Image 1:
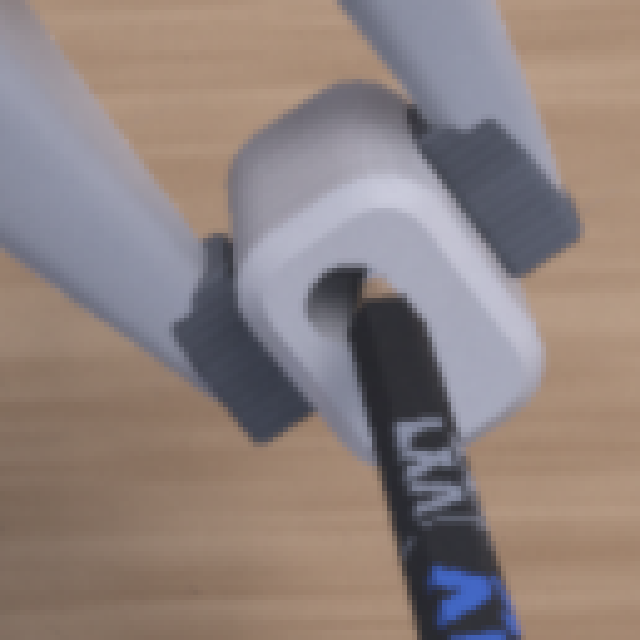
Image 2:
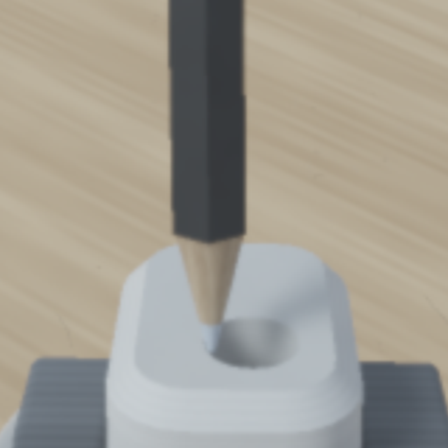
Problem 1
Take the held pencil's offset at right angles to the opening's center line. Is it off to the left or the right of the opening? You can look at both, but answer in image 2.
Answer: left
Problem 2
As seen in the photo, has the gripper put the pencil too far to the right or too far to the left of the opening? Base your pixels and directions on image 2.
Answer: It has put it too far to the left.
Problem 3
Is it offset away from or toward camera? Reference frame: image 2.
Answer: Toward
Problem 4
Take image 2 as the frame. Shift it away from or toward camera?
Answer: Away
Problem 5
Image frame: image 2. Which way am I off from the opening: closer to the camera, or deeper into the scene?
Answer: Closer to the camera.
